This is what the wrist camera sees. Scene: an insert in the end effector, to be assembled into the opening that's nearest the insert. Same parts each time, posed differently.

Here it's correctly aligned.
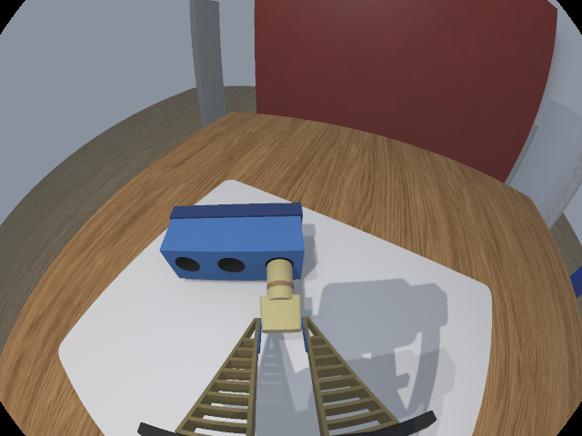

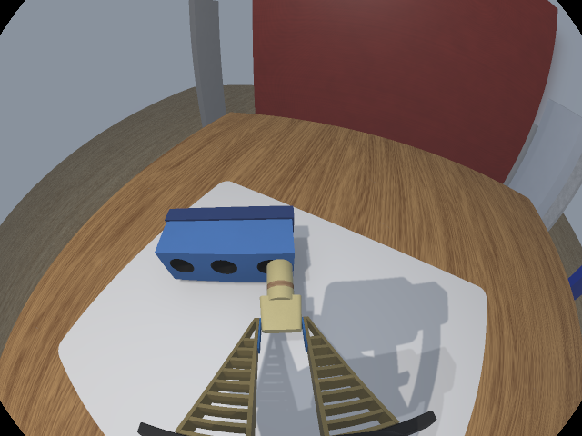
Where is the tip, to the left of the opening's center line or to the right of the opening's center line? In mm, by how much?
Right, 6.1 mm
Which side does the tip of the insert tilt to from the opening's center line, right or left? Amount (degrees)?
0.0 degrees
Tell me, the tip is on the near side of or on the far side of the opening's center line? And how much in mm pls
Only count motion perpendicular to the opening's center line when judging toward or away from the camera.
Near side, 3.6 mm
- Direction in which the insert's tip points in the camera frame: [-0.05, -0.72, 0.69]

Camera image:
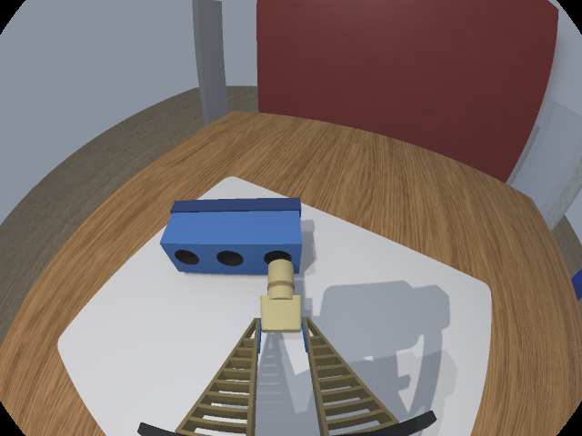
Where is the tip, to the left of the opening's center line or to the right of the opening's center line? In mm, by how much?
Right, 2.1 mm
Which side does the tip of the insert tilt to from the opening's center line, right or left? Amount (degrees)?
Right, 0.7 degrees
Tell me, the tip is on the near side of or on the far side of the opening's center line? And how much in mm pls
Far side, 1.6 mm
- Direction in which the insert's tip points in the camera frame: [-0.03, -0.71, 0.70]

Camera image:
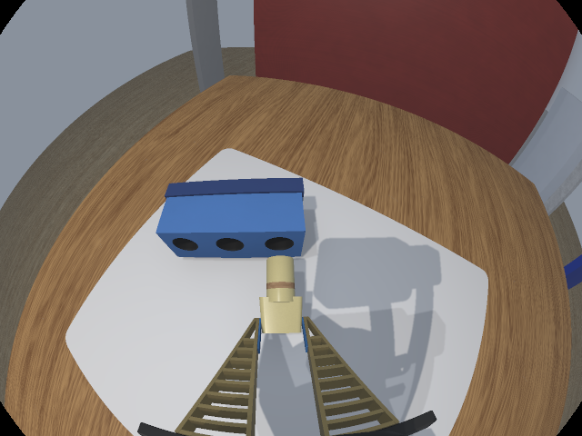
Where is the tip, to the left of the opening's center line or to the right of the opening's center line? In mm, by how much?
Right, 0.2 mm
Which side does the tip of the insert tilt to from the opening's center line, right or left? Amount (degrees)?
Right, 0.9 degrees
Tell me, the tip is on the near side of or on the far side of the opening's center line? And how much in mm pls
Near side, 2.6 mm
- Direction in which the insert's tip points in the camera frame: [-0.03, -0.90, 0.44]

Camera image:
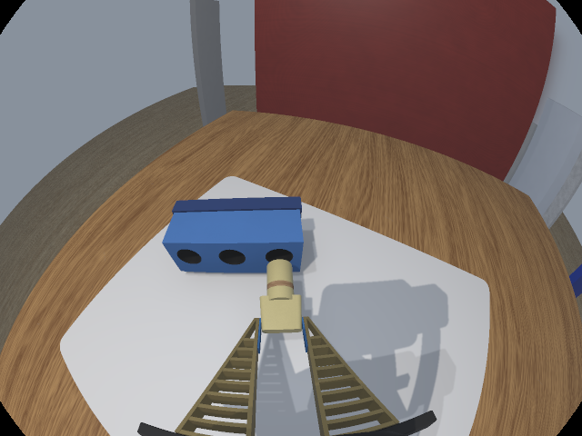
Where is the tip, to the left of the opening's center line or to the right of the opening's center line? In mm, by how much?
0.0 mm
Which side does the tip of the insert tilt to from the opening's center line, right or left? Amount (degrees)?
0.0 degrees
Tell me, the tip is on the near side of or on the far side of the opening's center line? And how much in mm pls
Far side, 0.3 mm
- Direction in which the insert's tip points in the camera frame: [-0.06, -0.71, 0.70]

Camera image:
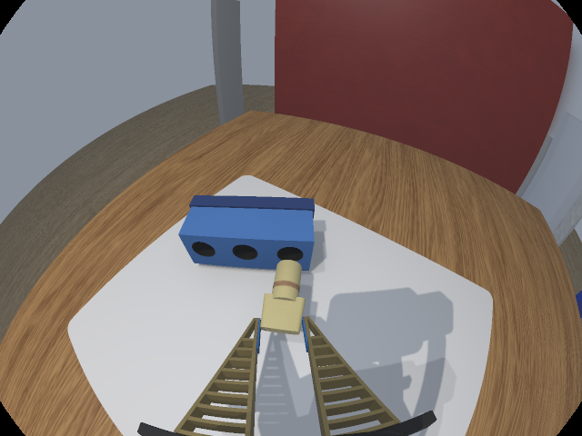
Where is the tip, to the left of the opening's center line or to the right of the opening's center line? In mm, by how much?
Left, 0.1 mm
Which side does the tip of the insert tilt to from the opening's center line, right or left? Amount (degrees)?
Right, 5.4 degrees
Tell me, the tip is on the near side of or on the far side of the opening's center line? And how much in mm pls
Near side, 4.0 mm
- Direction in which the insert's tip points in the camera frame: [0.12, -0.70, 0.70]

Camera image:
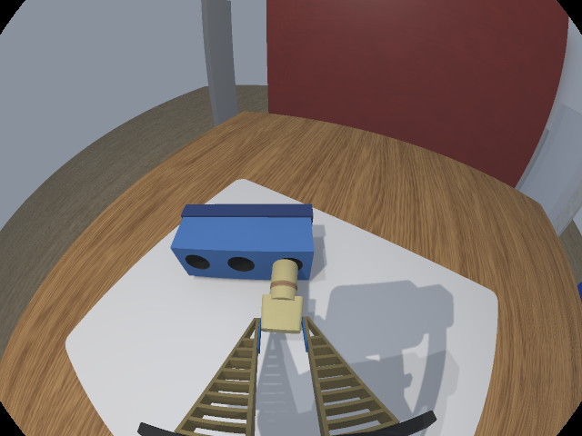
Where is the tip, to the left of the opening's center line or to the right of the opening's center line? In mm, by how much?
Left, 2.4 mm
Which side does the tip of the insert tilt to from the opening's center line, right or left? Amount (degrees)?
Right, 3.0 degrees
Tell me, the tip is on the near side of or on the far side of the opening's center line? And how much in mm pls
Near side, 1.8 mm
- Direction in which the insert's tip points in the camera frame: [0.05, -0.72, 0.70]

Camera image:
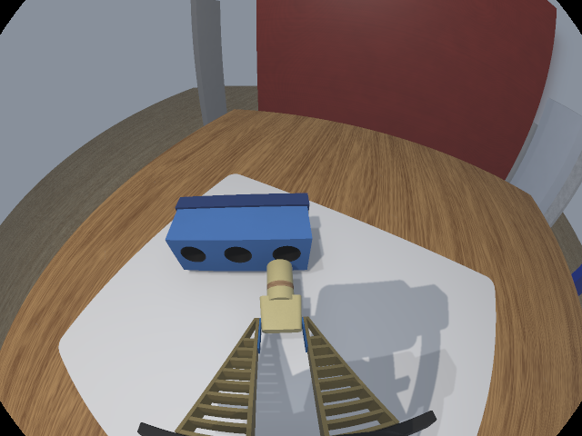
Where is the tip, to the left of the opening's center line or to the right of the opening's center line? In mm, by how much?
Left, 5.2 mm
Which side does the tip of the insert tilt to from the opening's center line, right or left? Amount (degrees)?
0.0 degrees
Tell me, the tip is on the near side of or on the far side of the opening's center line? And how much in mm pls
Far side, 4.7 mm
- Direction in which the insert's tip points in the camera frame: [-0.06, -0.71, 0.70]
